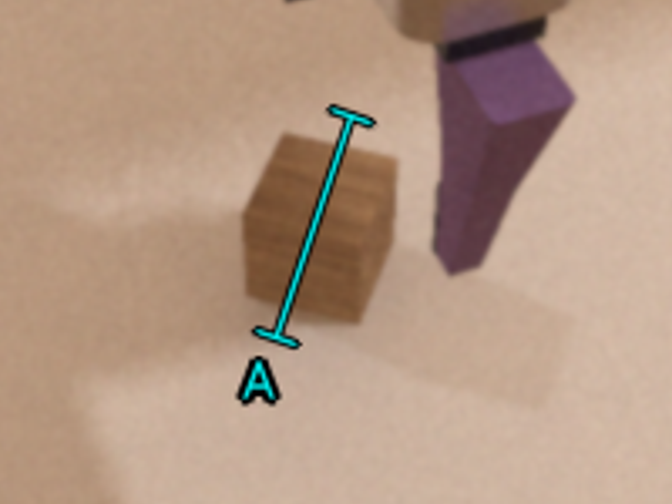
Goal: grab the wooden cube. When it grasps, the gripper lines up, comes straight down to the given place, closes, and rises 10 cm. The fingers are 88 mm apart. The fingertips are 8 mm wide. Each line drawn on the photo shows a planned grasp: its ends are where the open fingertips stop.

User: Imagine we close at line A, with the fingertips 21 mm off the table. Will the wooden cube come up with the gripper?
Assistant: Yes
